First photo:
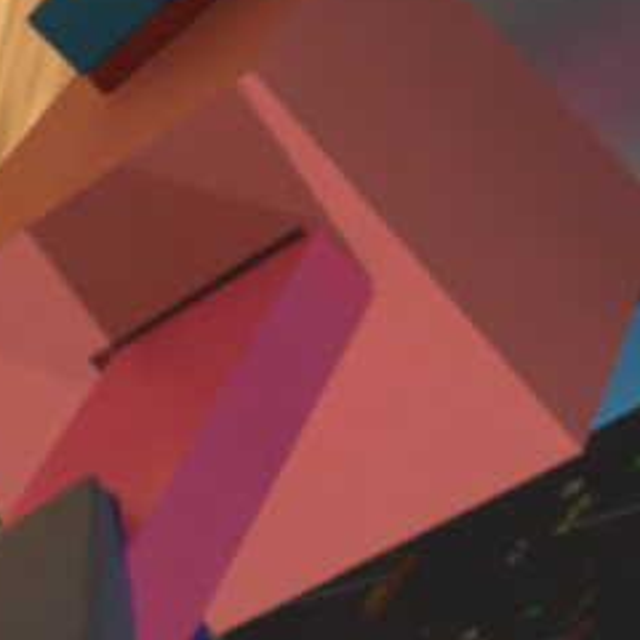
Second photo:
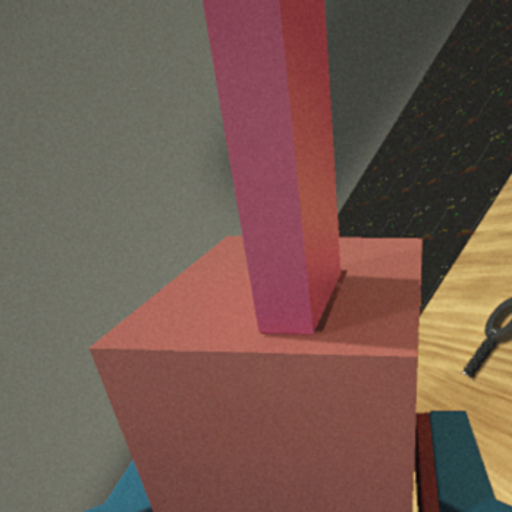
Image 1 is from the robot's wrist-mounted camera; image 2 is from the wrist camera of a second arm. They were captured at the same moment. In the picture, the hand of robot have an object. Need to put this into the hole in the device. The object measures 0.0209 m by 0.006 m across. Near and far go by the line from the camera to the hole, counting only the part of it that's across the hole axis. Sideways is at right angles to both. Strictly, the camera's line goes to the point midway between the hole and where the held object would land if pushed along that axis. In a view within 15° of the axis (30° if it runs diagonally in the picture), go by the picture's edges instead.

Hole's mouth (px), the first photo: (221, 331)
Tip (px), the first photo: (242, 322)
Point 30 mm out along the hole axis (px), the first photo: (59, 597)
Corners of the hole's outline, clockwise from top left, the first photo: (87, 358), (299, 225), (365, 301), (150, 428)
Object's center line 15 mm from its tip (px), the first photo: (167, 447)
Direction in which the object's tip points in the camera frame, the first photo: [0.39, -0.49, 0.78]
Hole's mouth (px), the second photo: (310, 296)
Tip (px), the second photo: (305, 300)
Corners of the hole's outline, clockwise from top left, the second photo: (300, 268), (348, 269), (322, 332), (260, 330)
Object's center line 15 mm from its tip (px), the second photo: (291, 165)
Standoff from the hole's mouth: 0.2 mm
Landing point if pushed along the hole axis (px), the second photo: (305, 301)
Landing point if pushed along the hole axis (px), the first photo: (243, 321)

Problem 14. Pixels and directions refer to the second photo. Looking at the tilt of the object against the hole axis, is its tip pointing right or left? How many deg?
0.0°

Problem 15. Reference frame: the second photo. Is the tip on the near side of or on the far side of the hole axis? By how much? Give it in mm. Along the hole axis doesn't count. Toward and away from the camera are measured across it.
Near side, 1.9 mm

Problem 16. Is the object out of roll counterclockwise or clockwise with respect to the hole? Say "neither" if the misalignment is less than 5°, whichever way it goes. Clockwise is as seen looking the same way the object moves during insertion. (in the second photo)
neither

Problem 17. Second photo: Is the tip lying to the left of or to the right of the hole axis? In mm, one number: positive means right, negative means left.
-0.6

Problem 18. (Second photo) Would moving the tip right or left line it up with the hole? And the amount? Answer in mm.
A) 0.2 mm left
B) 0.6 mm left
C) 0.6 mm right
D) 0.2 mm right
C

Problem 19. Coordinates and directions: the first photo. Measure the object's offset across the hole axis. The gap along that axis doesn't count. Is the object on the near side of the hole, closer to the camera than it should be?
Yes

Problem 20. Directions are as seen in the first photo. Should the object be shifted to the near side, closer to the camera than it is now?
No
